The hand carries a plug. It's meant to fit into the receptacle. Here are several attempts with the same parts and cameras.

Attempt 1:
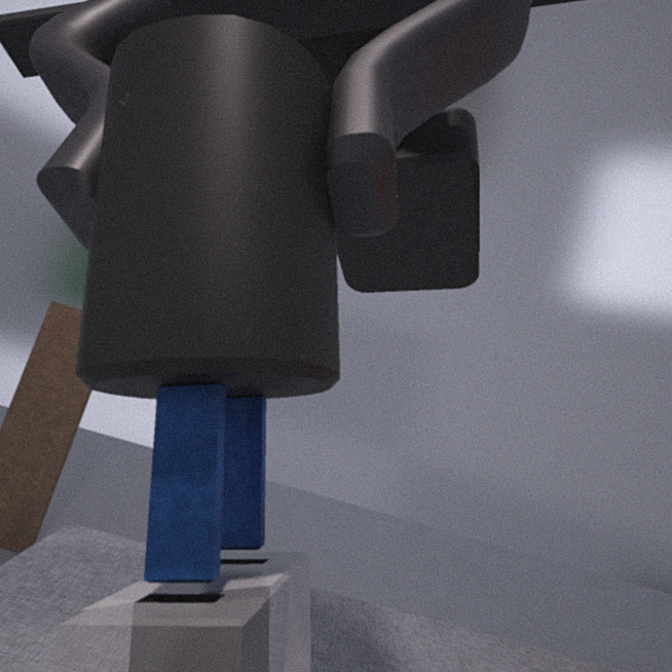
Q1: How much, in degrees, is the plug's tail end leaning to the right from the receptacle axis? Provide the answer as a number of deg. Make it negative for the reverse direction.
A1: 0

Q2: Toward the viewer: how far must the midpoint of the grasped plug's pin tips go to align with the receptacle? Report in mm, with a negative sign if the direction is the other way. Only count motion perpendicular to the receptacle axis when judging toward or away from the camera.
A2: 0.0

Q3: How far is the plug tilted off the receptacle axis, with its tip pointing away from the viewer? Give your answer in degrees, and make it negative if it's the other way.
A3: 0

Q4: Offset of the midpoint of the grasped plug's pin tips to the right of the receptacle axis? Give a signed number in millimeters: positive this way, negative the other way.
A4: 0.0

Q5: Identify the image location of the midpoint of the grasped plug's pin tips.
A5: [212, 563]

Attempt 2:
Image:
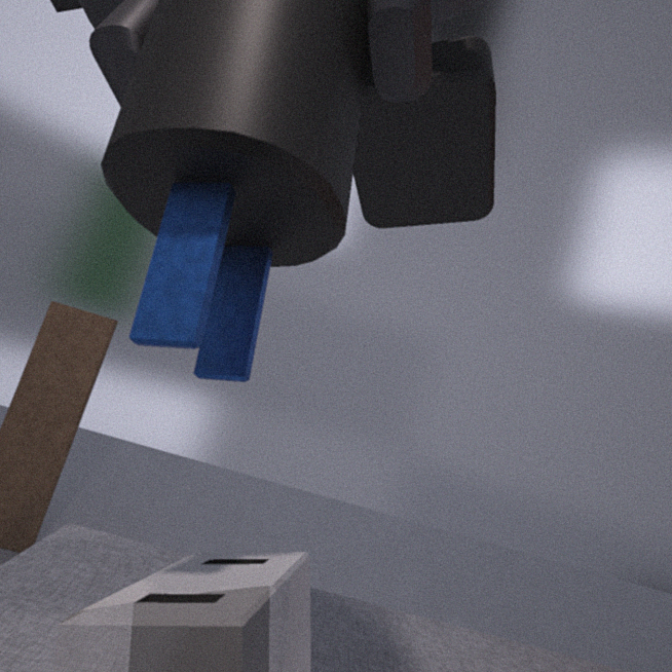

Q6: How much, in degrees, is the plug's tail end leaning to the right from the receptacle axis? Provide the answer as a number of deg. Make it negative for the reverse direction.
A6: +9

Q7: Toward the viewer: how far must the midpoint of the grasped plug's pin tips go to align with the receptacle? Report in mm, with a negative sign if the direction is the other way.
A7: -3.4

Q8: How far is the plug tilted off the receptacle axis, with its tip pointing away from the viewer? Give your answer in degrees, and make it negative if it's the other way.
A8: -3

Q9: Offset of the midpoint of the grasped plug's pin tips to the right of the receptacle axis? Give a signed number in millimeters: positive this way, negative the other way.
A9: -2.4

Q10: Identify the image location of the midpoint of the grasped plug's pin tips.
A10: [195, 365]

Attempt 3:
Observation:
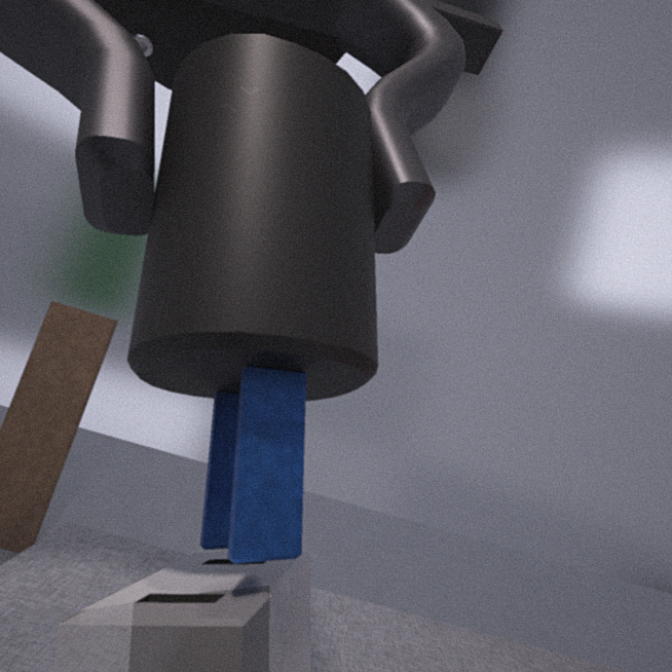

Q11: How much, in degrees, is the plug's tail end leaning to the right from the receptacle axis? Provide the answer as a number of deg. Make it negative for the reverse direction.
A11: +3

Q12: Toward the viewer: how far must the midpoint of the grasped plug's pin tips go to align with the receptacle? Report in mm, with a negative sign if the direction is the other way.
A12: -1.8

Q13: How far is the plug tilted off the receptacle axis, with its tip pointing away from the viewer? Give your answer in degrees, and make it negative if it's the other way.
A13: -5

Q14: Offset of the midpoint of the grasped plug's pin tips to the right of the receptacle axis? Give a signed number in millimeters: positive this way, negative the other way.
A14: +3.2

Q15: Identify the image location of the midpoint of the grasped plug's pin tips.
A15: [245, 553]

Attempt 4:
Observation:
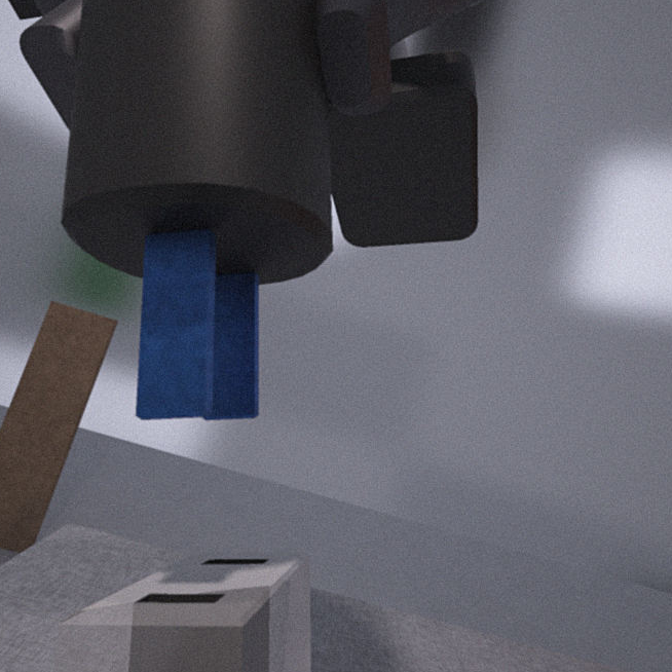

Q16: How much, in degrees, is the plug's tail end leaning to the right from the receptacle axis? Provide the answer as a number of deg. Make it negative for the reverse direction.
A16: -1

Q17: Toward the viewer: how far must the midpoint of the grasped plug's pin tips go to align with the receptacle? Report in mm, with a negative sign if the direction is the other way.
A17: -3.5

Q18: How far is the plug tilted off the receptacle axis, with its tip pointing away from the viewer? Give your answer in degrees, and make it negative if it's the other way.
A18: +2

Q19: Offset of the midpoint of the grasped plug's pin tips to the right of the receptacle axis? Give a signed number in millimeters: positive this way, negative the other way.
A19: -1.2

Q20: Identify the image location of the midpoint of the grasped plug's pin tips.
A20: [205, 419]

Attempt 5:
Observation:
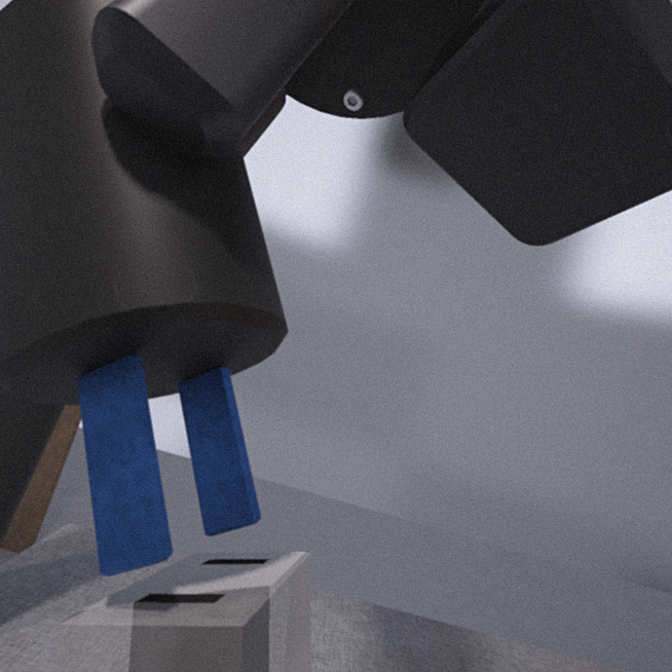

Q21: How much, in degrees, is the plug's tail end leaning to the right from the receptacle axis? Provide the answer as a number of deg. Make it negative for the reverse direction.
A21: -13

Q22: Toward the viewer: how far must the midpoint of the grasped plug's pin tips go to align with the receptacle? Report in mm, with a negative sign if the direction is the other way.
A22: -4.0

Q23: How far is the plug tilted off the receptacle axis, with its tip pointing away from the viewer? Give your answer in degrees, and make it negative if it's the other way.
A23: -6

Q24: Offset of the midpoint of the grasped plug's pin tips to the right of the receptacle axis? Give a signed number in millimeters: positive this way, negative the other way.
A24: -2.0

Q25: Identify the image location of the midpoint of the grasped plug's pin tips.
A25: [191, 546]

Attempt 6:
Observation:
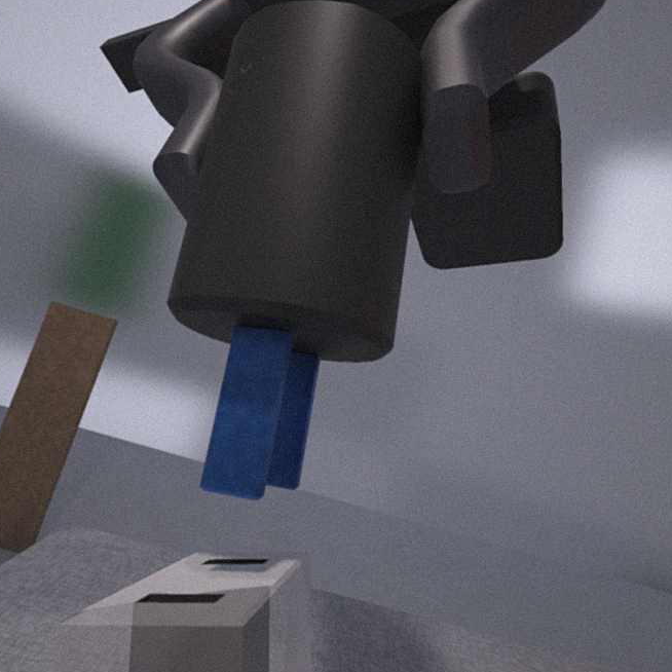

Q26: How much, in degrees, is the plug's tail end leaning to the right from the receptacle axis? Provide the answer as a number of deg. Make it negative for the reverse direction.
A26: +10

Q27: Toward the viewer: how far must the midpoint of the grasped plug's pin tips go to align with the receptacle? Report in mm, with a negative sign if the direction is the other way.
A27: +3.2

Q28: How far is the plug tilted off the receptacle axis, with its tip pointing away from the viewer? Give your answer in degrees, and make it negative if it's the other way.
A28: +3

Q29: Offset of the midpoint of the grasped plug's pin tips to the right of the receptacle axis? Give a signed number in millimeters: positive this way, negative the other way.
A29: +4.1

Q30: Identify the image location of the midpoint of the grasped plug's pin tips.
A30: [254, 490]

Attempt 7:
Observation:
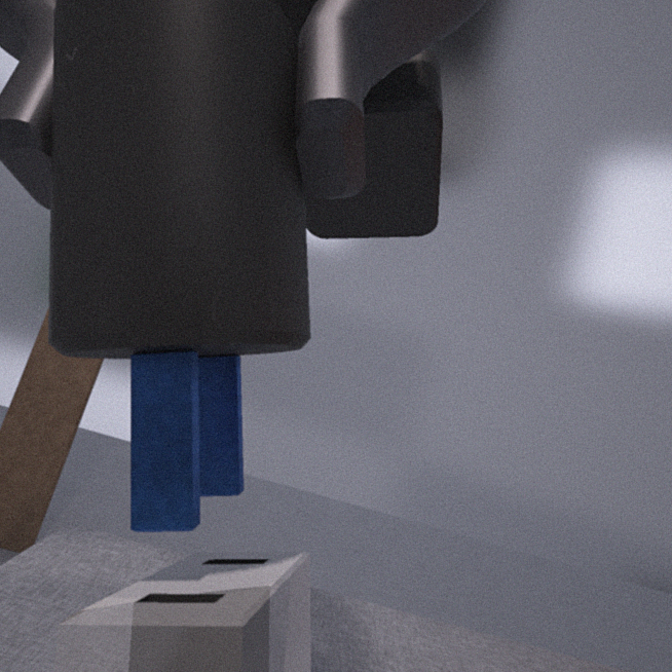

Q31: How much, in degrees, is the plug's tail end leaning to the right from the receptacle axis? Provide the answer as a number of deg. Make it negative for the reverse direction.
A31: -3

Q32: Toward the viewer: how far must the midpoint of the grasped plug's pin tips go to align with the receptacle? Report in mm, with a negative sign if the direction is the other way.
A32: +4.1

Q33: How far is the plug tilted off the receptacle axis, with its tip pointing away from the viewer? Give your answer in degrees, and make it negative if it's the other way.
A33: +8

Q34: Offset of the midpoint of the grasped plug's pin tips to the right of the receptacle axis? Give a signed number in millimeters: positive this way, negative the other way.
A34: -2.0

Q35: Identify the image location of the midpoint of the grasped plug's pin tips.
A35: [194, 510]

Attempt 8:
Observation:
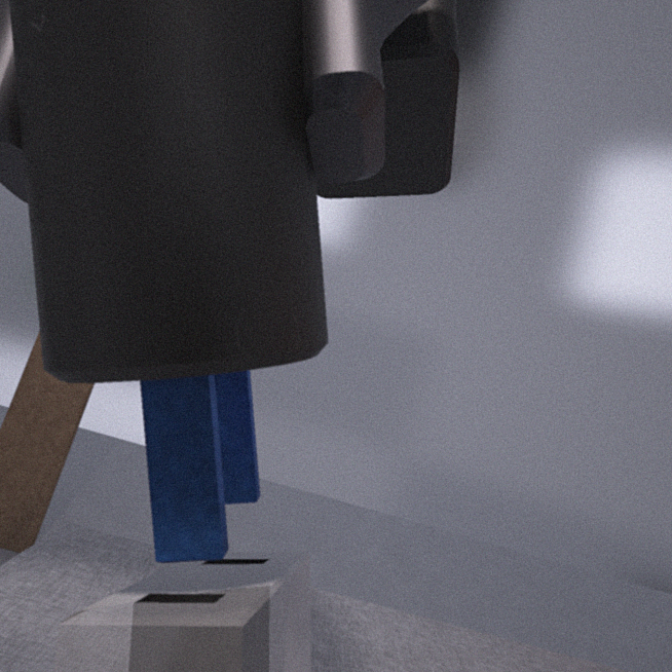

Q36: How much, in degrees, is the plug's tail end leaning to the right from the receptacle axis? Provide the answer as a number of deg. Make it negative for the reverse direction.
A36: -7

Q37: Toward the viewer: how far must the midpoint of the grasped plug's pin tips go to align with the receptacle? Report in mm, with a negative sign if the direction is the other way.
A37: +1.8

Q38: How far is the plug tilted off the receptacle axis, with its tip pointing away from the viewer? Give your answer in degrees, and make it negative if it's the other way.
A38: +15

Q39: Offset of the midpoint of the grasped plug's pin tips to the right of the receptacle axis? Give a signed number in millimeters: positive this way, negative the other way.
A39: +0.2

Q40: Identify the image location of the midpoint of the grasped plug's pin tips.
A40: [215, 527]
